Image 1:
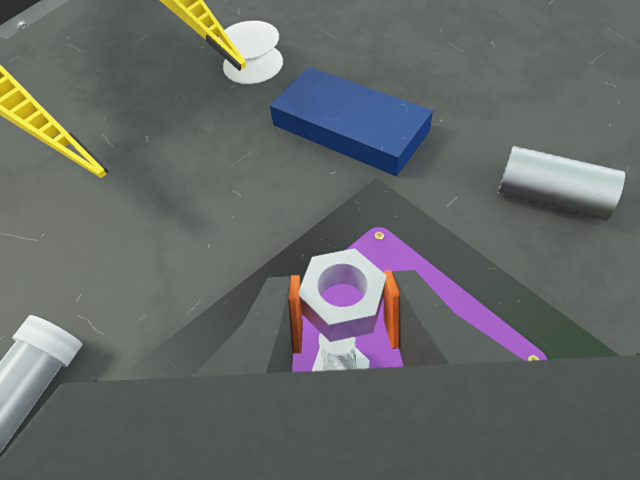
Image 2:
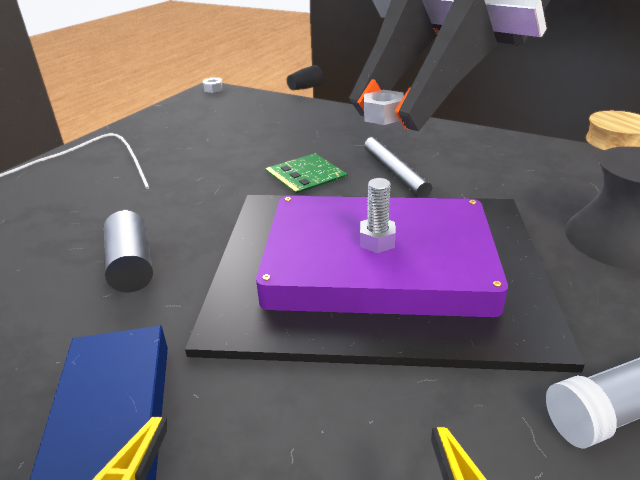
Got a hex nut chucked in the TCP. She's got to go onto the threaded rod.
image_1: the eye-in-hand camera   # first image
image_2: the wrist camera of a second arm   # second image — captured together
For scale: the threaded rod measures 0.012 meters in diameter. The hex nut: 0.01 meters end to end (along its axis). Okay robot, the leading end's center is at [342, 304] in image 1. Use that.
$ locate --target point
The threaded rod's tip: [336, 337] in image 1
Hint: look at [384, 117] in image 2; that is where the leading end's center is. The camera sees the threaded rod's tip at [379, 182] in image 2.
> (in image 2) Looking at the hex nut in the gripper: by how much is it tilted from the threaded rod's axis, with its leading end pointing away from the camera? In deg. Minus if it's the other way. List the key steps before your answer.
If it were straight, the hex nut would be seen about 69° from end-on
It's seen about 69° from end-on
Its tail end leans 69 - 69 = 0°
=> 0
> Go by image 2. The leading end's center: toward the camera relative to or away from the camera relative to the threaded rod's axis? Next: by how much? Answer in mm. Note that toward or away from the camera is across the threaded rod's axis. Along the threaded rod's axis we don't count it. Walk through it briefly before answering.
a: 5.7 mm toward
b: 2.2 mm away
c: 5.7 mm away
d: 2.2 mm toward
Image 2: leading end at [384, 117], threaded rod at [379, 182]
Image 1: leading end at [342, 304], threaded rod at [336, 337]
Let g be the gap along the axis, d the offset away from image 2's camera, and s the offset to the right in image 2
s ≈ 1.2 mm
In image 2 it looks 32.6 mm out along the axis: 0.88 g + 0.47 d = 32.6
In image 1 it looks 8.3 mm out along the axis: 0.39 g - 0.75 d - 0.54 s = 8.3
Solving: g = 34.0 mm, d = 5.7 mm
=> c
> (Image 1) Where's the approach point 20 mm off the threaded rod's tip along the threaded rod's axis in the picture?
[333, 310]
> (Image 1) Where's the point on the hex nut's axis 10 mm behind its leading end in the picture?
[342, 285]
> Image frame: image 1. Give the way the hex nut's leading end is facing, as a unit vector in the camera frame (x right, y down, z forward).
[0.05, 0.59, 0.80]
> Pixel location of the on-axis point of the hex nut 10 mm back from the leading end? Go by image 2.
[383, 97]
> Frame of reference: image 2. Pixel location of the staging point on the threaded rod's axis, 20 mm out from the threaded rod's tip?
[380, 147]
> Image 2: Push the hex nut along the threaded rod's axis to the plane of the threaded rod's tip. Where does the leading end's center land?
[381, 177]
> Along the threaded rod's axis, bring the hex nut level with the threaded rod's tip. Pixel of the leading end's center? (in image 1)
[346, 353]
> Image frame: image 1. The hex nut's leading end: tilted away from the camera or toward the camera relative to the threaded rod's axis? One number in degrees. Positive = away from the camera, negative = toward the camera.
-1
